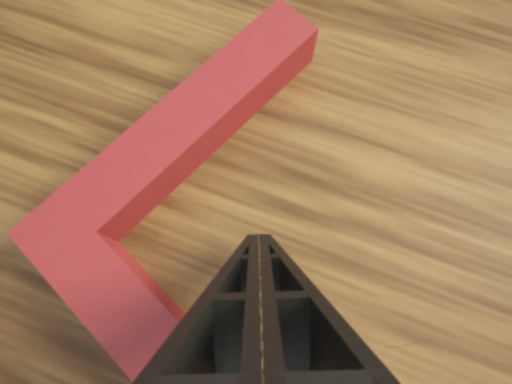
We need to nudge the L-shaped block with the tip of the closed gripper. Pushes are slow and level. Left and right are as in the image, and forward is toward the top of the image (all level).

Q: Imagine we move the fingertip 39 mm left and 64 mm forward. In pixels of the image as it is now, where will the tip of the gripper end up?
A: (166, 94)

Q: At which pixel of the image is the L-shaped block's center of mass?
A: (168, 179)

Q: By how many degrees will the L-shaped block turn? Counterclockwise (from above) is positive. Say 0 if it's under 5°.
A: 20

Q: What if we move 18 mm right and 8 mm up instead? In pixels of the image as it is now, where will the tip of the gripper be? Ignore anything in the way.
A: (310, 240)

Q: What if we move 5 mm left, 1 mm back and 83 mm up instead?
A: (224, 173)

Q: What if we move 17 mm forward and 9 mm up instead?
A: (258, 195)

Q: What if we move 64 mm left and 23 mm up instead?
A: (58, 233)
